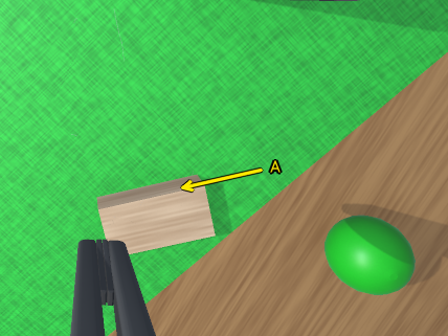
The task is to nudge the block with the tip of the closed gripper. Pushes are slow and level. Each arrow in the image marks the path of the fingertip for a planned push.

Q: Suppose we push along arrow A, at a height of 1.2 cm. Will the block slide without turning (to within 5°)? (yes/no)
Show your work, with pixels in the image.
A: The push goes from (261, 170) to (183, 187).
In the image, it goes mostly left.
The center of mass is at (154, 215).
The push's line passes above the center of mass.
Pushing left, above the center of mass, turns it counterclockwise.
Answer: no
